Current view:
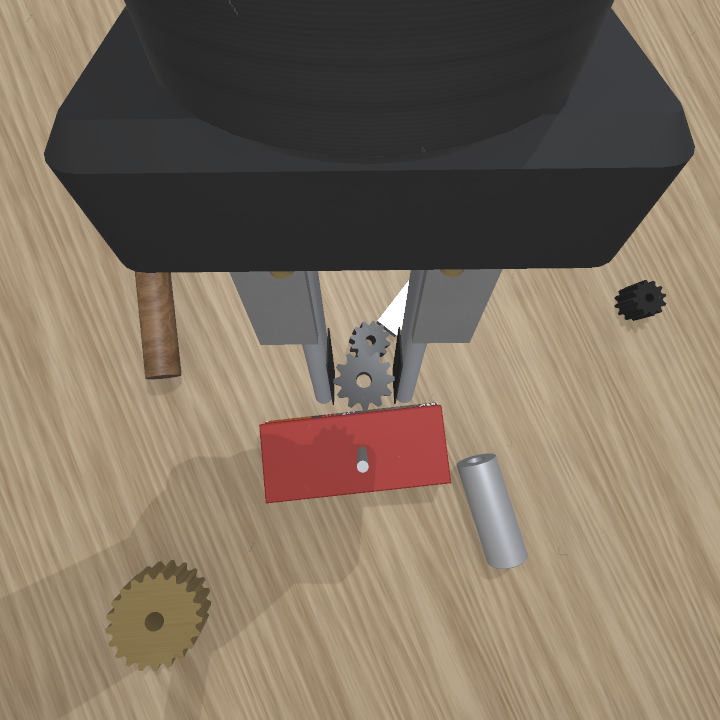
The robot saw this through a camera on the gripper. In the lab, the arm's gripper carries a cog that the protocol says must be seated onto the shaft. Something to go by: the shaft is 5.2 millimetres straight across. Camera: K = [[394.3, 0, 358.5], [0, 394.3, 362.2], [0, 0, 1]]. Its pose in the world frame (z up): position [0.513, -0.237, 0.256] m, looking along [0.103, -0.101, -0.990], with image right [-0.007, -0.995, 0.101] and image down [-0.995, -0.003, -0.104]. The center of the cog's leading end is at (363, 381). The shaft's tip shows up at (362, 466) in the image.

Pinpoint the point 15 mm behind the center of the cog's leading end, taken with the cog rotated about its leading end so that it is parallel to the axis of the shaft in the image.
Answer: (363, 380)
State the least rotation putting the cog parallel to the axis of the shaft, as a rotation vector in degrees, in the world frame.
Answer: [0, 0, 0]
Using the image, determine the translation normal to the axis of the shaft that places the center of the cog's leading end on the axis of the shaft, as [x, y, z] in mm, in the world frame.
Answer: [-37.9, 0.6, -0.5]
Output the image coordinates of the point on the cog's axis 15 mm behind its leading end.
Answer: (363, 380)
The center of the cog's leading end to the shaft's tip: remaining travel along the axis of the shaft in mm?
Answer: Unclear from nearly end-on: about 0 to 6 mm. A side view would help.
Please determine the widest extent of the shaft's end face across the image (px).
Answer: 12 px
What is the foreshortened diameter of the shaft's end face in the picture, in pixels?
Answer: 12 px
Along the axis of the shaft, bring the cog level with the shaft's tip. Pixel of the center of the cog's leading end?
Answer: (363, 382)
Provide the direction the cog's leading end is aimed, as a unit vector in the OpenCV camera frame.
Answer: [0.00, 0.09, 1.00]
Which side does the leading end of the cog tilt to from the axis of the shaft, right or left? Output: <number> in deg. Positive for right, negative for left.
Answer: 0
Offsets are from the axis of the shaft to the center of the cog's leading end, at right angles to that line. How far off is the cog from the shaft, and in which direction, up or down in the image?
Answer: 37.9 mm up
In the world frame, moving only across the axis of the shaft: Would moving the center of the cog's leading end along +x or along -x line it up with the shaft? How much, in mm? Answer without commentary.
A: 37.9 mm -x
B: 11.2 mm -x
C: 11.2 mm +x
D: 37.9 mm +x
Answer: A
